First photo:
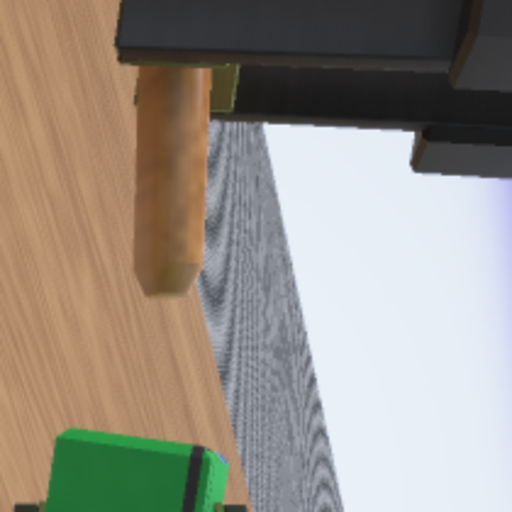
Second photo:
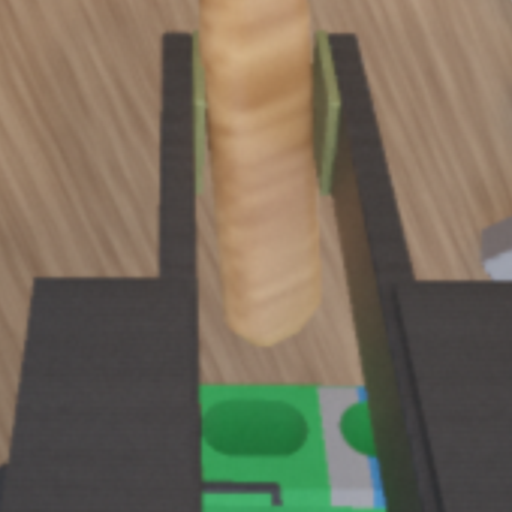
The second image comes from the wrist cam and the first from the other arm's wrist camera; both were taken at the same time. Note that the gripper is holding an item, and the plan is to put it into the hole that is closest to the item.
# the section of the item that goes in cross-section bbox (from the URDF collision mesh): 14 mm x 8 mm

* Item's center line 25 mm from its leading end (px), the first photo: (172, 118)

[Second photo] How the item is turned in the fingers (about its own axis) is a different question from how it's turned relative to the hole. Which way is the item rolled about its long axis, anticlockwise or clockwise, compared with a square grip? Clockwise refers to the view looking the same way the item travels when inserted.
Anticlockwise

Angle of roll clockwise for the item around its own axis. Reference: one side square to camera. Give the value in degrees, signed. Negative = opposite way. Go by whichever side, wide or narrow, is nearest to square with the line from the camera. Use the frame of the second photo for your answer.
-31

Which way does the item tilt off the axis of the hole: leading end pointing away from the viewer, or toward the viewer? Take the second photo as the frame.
Toward

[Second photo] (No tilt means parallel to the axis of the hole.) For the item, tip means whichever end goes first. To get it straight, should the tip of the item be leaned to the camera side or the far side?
Lean it 5° to the far side.
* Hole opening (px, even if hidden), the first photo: (142, 439)

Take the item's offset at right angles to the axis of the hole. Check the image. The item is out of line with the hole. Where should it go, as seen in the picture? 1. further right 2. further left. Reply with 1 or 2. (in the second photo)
2

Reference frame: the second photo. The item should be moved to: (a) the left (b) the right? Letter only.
a
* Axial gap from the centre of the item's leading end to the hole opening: 21.4 mm

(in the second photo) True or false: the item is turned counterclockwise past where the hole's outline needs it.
True

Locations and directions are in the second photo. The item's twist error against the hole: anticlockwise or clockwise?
The twist error is anticlockwise.
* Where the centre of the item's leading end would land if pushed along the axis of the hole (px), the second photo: (266, 428)

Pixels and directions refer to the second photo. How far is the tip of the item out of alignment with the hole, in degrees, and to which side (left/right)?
6 degrees, right

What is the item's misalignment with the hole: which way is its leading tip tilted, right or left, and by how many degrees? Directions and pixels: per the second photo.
Right, 6 degrees
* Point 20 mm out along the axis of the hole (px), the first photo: (163, 303)
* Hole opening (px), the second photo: (254, 427)
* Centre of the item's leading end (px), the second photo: (274, 328)
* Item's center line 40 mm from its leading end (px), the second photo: (257, 74)
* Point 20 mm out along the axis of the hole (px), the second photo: (261, 335)
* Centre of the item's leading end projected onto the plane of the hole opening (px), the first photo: (144, 440)
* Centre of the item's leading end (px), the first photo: (166, 296)
